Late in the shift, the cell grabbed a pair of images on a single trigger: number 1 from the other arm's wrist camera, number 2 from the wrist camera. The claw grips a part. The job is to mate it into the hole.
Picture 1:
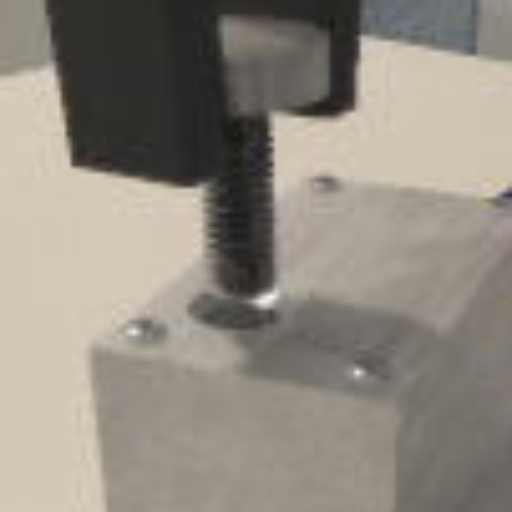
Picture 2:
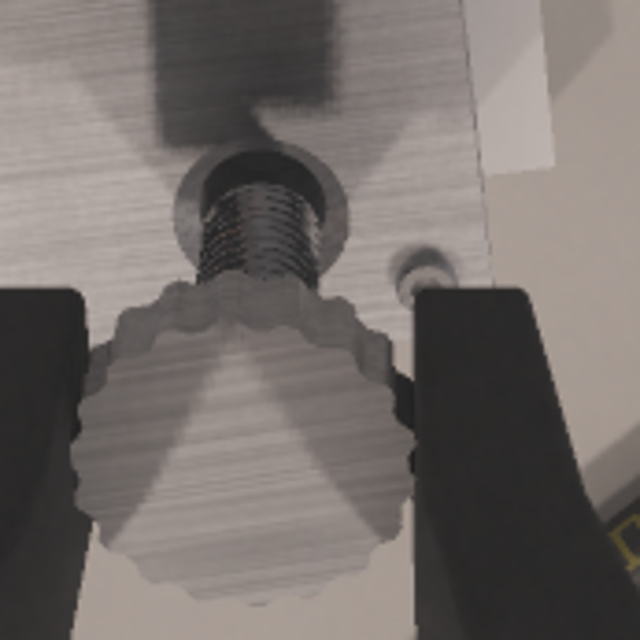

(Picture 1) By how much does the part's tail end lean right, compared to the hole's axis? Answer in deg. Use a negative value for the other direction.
0
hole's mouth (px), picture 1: (241, 306)
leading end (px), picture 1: (241, 286)
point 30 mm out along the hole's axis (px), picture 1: (232, 86)
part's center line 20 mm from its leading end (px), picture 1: (235, 141)
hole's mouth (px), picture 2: (261, 219)
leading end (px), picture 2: (262, 234)
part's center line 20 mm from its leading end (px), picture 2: (251, 367)
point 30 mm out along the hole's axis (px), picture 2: (243, 422)
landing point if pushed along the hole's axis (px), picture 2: (264, 216)
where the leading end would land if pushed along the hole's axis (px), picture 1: (242, 307)
